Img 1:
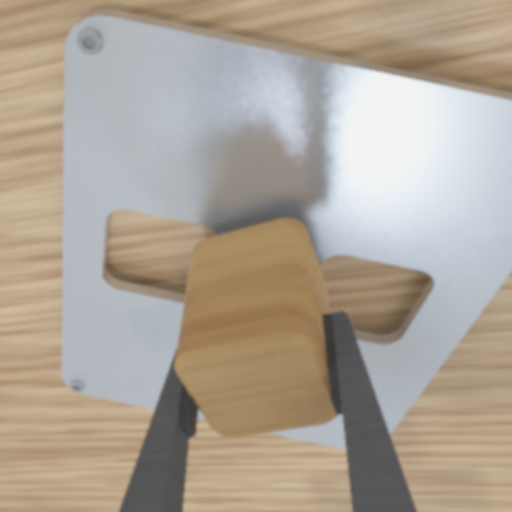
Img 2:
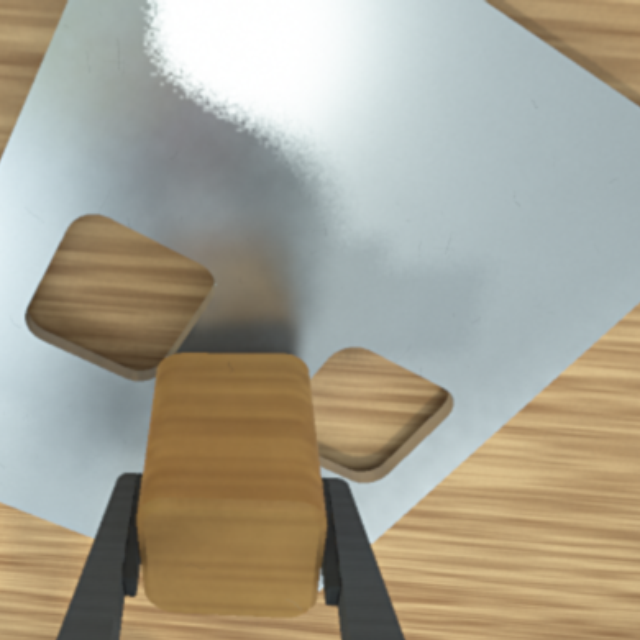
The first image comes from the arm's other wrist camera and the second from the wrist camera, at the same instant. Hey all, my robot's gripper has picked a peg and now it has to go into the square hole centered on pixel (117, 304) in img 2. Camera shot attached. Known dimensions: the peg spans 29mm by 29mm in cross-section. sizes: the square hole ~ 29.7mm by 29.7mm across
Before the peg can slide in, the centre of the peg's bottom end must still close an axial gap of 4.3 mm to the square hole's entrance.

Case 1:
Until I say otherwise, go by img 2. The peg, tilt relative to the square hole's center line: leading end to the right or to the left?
right

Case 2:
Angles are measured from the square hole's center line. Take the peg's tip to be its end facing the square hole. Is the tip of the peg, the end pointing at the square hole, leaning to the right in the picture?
Yes

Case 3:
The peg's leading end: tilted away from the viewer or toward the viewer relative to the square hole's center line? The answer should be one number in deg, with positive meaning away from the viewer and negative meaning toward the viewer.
-2

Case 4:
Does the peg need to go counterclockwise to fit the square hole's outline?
No

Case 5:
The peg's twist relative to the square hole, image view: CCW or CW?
CCW

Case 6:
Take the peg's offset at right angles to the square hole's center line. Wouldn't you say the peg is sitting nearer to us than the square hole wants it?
No

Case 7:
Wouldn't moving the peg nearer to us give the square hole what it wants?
Yes
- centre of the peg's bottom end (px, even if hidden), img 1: (260, 270)
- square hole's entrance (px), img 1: (363, 302)
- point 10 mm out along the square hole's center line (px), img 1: (366, 330)
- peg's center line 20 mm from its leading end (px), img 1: (259, 326)
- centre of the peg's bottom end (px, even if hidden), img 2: (231, 408)
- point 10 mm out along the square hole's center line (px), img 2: (113, 333)
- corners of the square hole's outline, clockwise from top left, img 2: (80, 202), (226, 277), (149, 389), (15, 328)
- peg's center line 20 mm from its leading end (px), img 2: (230, 480)
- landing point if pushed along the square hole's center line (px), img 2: (230, 395)
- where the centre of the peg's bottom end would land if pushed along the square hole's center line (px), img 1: (261, 258)

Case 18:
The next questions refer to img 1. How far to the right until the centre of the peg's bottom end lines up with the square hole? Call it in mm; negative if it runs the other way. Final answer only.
26.0

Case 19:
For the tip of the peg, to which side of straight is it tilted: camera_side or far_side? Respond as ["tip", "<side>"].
["tip", "far_side"]
